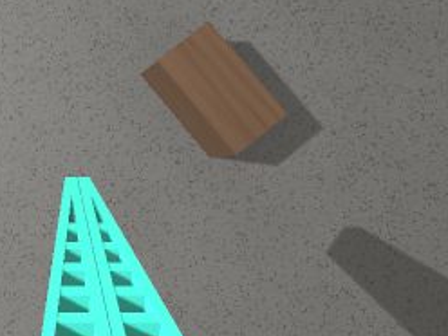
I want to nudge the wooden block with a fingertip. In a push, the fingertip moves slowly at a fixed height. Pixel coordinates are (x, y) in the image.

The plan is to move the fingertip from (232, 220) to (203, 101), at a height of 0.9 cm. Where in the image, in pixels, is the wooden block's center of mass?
(208, 92)

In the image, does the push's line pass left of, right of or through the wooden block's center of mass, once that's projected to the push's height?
Through it

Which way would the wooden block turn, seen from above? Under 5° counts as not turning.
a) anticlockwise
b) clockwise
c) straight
c
